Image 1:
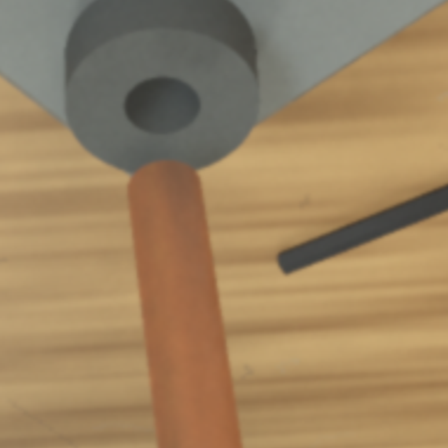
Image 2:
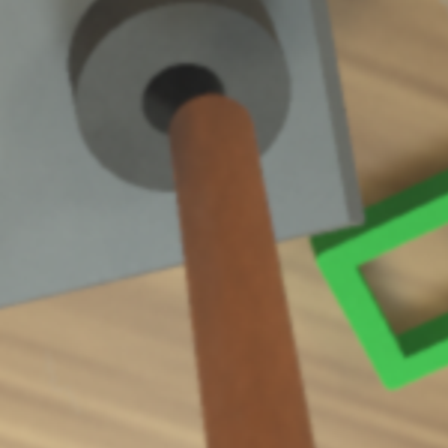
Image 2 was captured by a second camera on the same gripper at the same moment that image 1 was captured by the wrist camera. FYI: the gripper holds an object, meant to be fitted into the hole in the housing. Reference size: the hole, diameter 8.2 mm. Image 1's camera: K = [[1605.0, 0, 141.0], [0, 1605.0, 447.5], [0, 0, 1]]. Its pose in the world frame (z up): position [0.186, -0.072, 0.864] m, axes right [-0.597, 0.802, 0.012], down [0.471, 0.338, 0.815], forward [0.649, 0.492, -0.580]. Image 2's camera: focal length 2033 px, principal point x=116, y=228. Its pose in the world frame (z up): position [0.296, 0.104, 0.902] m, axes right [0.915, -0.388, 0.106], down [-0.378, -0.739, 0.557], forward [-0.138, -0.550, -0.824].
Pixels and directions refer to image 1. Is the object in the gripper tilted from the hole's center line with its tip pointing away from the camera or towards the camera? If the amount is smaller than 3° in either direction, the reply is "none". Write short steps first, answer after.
If it were straight, the object would be seen about 45° from end-on
It's seen about 46° from end-on
Its back end leans 46 - 45 = 1° away from the camera, so its tip points towards the camera
Final answer: none

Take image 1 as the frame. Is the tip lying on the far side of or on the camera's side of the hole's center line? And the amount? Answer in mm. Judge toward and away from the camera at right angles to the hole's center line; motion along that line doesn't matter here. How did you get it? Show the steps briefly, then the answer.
Image 1: tip at x=164, y=187, hole at x=162, y=106
Image 2: tip at x=211, y=132, hole at x=183, y=100
Let g be the gap along the axis, d the offset away from image 1's camera, and s the offset to the right in image 1
s ≈ 0.0 mm
In image 1 it looks 8.4 mm out along the axis: 0.68 g + 0.74 d = 8.4
In image 2 it looks 3.5 mm out along the axis: 0.52 g - 0.63 d - 0.57 s = 3.5
Solving: g = 9.7 mm, d = 2.4 mm
Final answer: far side, 2.4 mm

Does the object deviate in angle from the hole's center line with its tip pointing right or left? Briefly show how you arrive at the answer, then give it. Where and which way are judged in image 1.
Tip at x=164, y=187
30 mm back along its center line: x=195, y=414
If it were straight, that would be at x=170, y=415
The difference has a component of 25.0 px right
At about 10.56 px/mm, that's 25.0 / 10.56 = 2.4 mm
Its back end leans asin(2.4 / 30) = 5° that way, so its tip points left
Final answer: left

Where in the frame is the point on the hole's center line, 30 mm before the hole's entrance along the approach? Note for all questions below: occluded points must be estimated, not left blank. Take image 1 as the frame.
x=168, y=319

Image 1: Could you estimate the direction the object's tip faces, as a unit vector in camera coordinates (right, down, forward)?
[-0.09, -0.81, 0.58]

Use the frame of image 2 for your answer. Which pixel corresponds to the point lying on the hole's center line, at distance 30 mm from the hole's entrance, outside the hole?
x=231, y=281

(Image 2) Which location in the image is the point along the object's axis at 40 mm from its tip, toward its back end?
x=252, y=393

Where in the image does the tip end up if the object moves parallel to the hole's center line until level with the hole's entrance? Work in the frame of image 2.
x=196, y=80

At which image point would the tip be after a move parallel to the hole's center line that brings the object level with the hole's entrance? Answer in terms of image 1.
x=162, y=123
